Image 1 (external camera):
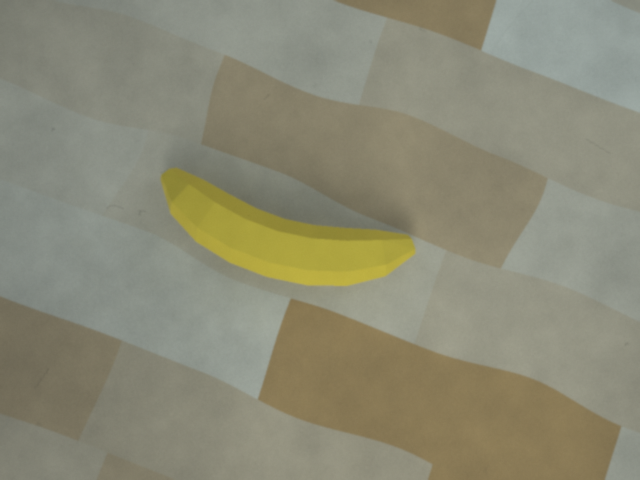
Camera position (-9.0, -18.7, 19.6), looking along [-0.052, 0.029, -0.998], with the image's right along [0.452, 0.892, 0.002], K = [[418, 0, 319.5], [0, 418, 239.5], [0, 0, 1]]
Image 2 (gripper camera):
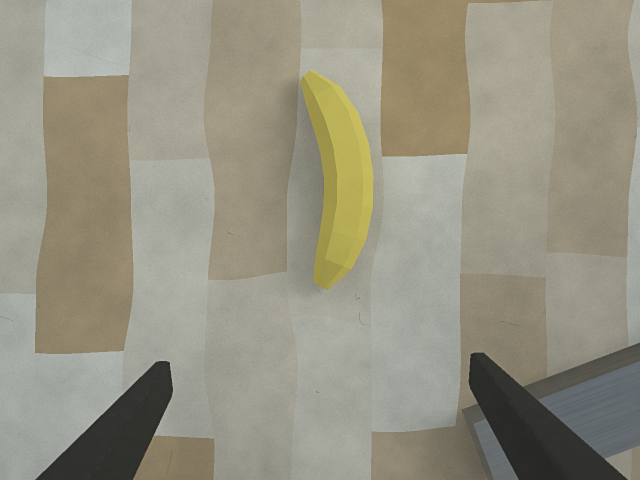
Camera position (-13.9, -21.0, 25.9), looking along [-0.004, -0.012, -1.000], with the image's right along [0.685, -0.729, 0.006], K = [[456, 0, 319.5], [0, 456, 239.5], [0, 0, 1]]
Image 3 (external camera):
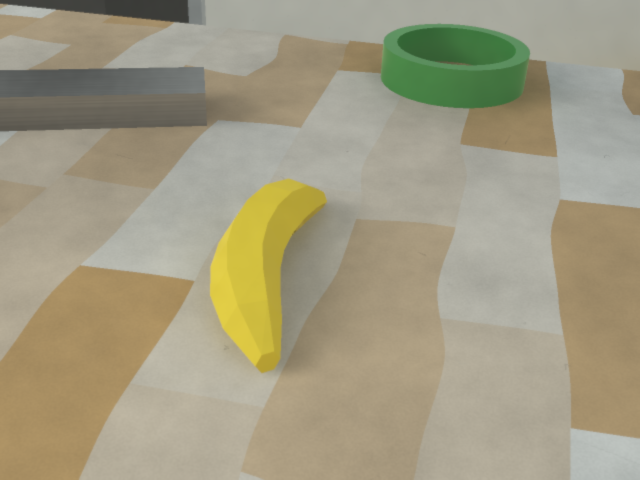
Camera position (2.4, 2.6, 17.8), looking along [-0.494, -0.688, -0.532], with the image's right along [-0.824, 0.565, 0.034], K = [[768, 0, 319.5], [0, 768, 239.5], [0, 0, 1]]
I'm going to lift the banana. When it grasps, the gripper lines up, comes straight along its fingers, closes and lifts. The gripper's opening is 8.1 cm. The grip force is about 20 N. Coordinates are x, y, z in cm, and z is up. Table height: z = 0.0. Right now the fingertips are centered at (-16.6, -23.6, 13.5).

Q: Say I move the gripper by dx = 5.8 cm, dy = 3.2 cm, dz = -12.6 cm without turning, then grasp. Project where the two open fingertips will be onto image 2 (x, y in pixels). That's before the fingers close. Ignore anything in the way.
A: (274, 187) and (422, 184)

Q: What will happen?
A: It's held firmly, and lifts cleanly.

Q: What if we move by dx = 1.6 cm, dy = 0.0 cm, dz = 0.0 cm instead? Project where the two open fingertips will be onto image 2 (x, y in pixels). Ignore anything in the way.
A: (211, 333) and (509, 325)

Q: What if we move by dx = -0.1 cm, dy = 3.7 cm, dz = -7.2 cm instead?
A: (161, 266) and (350, 261)

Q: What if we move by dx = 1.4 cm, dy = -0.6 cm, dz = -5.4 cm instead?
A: (252, 317) and (460, 311)

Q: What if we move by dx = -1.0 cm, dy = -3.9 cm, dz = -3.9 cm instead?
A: (267, 438) and (493, 432)
